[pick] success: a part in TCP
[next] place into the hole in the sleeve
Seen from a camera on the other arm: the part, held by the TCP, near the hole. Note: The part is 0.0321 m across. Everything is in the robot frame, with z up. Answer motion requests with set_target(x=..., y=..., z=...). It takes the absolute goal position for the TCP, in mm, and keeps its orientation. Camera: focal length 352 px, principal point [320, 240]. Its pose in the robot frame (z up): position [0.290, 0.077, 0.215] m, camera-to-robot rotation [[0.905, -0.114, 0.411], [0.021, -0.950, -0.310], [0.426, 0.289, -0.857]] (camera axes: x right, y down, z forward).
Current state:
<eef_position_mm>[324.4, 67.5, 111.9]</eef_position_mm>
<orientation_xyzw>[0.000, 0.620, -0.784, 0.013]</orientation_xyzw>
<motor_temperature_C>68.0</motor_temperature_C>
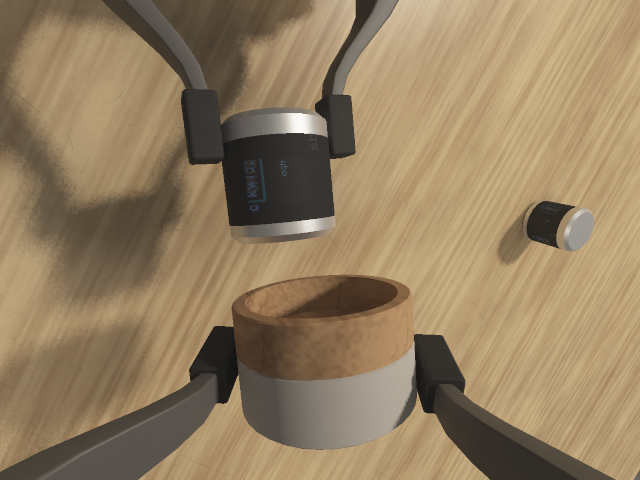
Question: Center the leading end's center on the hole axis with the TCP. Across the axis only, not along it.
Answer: set_target(x=326.2, y=72.2, z=131.8)
